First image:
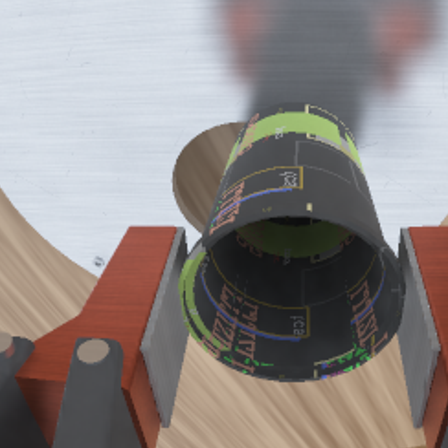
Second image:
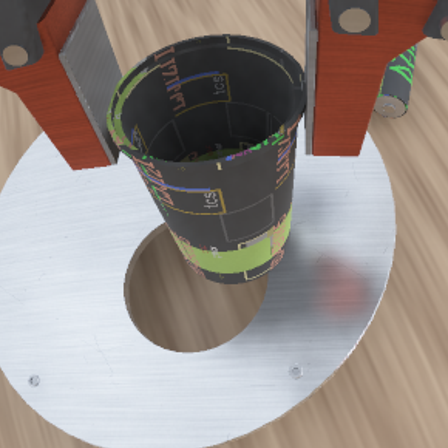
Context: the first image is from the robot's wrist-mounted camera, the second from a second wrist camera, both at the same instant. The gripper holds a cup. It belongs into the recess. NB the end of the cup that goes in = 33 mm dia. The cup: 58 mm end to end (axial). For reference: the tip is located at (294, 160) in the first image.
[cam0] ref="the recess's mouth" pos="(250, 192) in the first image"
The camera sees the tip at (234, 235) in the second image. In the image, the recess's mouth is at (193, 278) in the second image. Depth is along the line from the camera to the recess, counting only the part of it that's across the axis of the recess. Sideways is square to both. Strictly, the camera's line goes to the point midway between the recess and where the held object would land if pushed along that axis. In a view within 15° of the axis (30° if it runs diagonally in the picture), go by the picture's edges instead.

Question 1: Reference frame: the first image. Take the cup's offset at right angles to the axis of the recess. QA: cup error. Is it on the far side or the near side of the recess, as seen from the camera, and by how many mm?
Near side, 14.9 mm
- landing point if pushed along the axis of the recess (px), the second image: (236, 237)
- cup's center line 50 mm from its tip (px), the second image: (210, 117)
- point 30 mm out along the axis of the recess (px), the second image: (160, 237)
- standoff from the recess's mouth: 2.1 mm
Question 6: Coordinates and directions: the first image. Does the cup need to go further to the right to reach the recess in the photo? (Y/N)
N
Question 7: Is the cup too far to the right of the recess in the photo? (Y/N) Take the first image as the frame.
Y
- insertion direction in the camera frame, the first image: [0.07, -0.59, 0.81]
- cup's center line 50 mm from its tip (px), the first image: (292, 279)
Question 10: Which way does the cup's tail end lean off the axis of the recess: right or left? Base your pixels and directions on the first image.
right
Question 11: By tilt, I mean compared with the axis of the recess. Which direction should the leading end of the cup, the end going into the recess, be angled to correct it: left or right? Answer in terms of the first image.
right
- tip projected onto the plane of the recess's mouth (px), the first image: (295, 156)
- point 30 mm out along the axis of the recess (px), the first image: (233, 265)
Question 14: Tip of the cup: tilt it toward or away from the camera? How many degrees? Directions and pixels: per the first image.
Toward, 6.4°
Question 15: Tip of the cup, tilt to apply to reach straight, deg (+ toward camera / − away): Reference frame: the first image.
6.4°
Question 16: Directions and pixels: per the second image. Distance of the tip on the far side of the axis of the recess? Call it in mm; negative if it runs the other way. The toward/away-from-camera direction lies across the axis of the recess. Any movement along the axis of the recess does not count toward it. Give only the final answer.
4.5
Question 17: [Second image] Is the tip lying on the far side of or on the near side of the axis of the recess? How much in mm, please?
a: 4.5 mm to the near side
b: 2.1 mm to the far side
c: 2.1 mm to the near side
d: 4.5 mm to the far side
d
